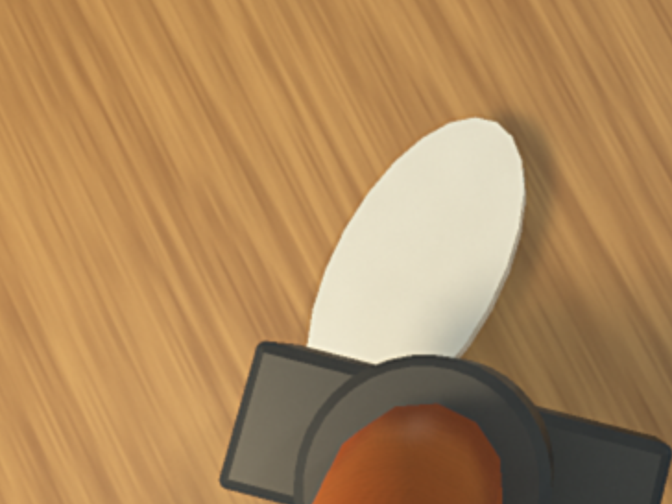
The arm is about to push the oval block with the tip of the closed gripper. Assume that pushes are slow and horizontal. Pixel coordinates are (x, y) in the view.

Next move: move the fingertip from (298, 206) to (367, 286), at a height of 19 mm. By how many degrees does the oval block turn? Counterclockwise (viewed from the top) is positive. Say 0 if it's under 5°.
20
